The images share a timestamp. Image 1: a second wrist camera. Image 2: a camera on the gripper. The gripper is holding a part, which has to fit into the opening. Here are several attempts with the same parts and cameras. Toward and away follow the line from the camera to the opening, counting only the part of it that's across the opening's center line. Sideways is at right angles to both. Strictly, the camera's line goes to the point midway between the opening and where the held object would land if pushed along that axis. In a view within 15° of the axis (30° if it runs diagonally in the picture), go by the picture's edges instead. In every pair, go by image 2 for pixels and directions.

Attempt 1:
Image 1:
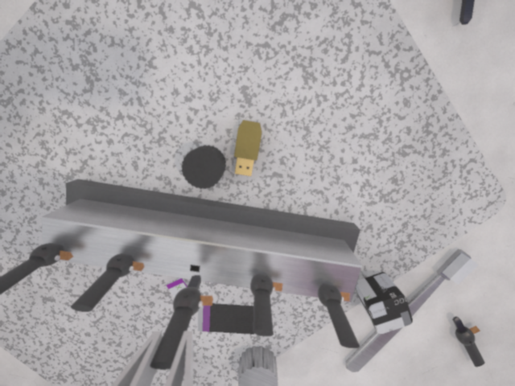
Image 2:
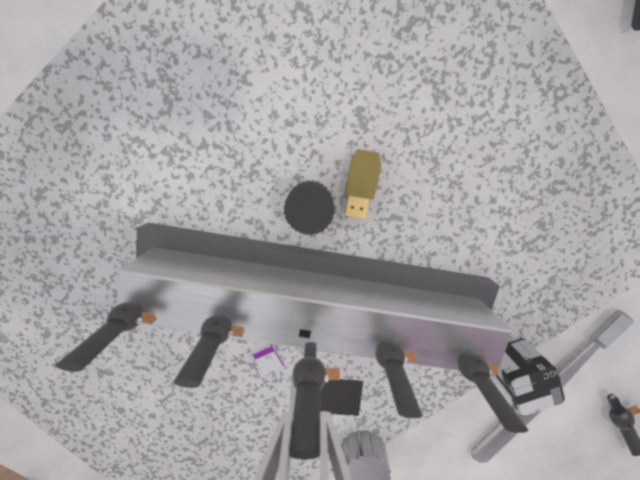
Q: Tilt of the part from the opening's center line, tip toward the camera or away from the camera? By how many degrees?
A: 0°
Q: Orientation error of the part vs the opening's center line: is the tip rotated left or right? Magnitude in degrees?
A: right, 1°
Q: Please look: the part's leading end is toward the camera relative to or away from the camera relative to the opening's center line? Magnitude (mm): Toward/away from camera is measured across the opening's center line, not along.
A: away, 0.3 mm
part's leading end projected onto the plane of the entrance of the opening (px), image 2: (311, 334)
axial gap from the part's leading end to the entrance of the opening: 7.6 mm

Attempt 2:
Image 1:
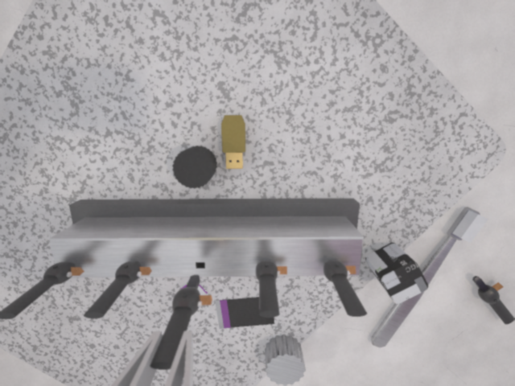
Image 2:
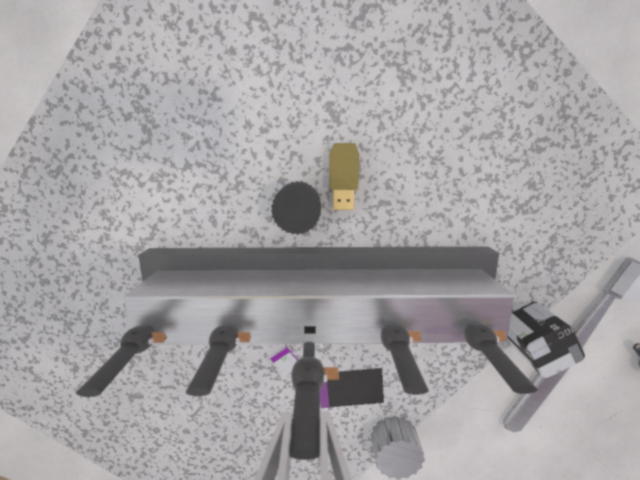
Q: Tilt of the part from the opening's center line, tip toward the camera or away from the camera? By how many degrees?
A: 0°
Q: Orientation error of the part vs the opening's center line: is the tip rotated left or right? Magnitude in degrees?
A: 0°
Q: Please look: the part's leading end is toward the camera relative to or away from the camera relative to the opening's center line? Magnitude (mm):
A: 0.0 mm
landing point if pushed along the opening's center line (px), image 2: (310, 329)
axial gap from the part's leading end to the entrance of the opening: 11.9 mm

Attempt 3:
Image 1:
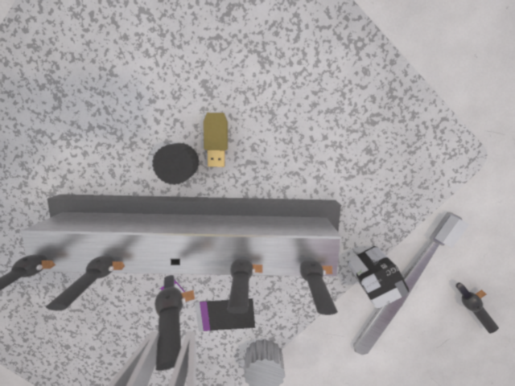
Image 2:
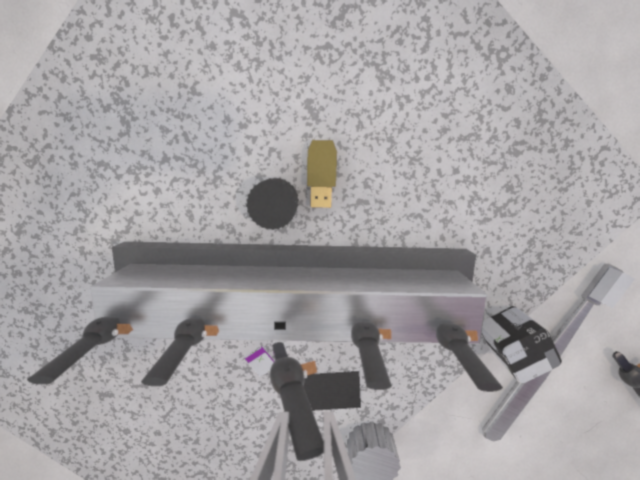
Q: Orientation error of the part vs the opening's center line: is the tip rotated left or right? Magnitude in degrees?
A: left, 17°
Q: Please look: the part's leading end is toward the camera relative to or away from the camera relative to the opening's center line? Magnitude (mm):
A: away, 3.0 mm
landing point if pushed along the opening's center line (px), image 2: (279, 331)
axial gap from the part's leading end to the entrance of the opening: 11.6 mm

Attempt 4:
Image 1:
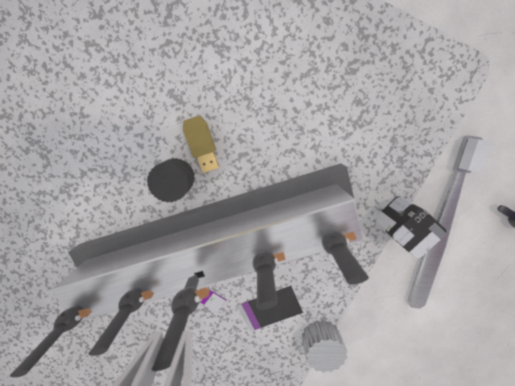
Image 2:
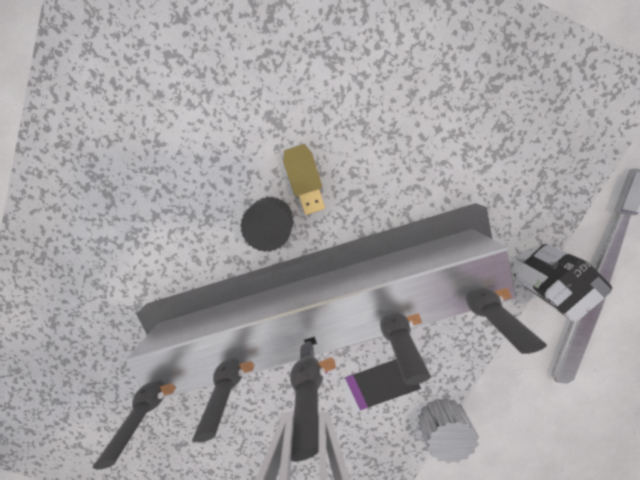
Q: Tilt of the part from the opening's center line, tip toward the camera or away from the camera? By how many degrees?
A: 0°
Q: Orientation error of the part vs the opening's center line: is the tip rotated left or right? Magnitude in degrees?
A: left, 1°
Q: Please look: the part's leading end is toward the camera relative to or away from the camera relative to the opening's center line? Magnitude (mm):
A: toward, 3.2 mm
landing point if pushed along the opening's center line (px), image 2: (307, 335)
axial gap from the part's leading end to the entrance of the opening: 6.8 mm

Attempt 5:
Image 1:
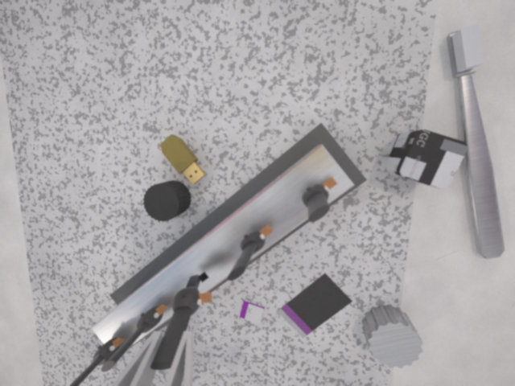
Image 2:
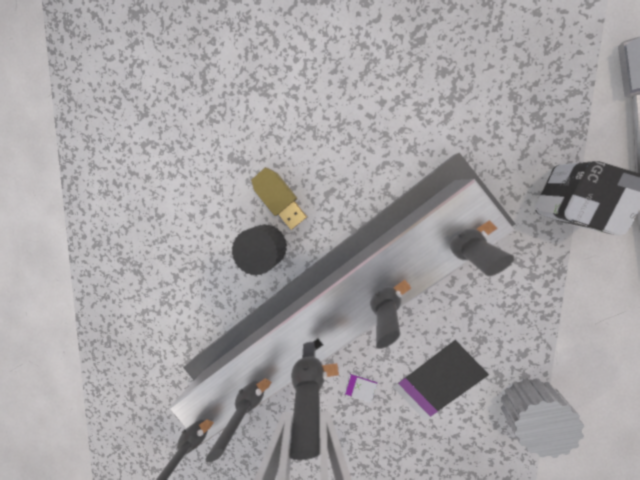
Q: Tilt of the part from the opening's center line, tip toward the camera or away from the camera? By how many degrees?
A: toward, 2°
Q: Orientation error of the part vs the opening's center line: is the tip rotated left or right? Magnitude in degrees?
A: left, 12°
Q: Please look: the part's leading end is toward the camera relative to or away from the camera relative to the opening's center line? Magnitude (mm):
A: toward, 1.5 mm
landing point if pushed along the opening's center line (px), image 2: (311, 339)
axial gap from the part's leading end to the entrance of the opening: 4.3 mm
